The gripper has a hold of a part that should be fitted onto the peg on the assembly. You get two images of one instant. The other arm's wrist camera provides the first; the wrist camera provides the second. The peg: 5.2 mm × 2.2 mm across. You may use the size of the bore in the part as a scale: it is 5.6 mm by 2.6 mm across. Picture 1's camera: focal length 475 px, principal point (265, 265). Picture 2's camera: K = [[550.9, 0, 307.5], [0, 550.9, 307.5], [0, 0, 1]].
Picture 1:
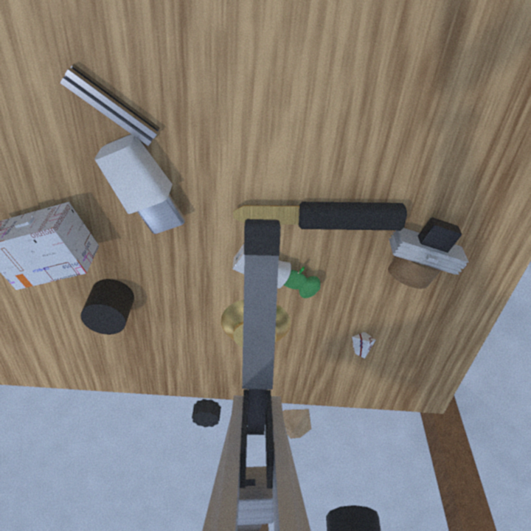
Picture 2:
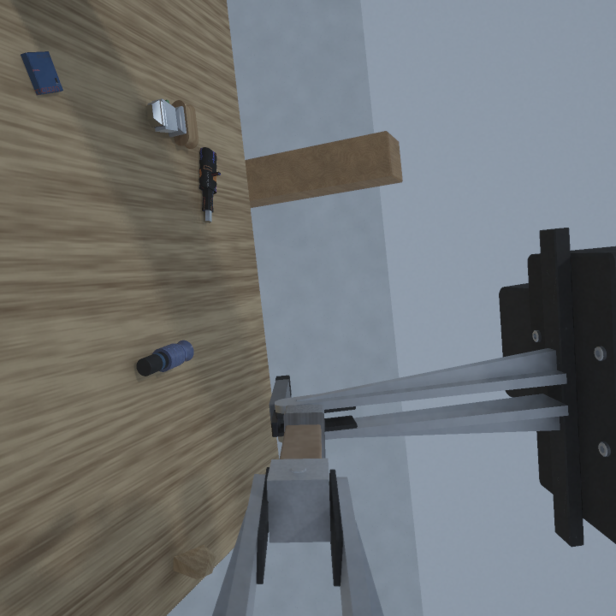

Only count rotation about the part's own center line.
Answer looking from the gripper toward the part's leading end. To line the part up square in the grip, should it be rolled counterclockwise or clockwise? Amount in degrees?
4.0 degrees clockwise
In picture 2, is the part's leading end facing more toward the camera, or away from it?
Away
